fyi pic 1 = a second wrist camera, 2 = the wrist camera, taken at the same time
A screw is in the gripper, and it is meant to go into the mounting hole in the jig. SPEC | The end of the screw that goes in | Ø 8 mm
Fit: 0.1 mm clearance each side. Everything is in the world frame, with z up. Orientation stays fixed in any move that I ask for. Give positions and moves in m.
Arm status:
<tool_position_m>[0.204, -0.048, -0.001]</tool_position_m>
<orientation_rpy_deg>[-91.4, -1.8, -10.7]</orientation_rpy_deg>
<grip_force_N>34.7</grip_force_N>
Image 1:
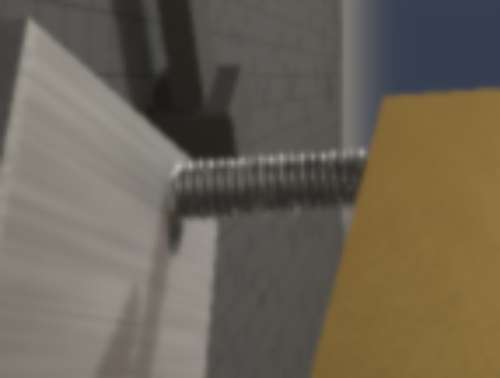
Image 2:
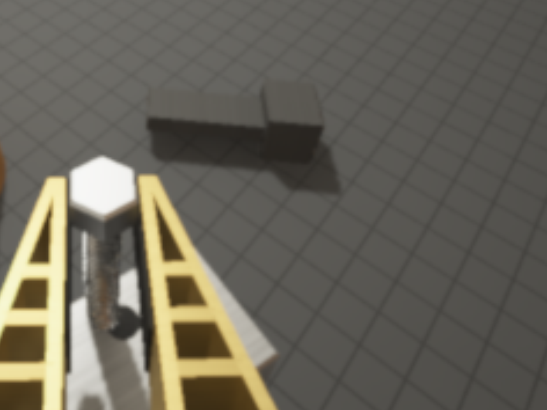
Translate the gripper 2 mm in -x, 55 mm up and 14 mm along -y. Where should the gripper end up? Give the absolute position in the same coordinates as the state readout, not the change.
[0.202, -0.062, 0.054]
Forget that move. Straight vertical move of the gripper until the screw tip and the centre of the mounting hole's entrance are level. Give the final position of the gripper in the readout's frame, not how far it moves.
[0.204, -0.048, -0.001]
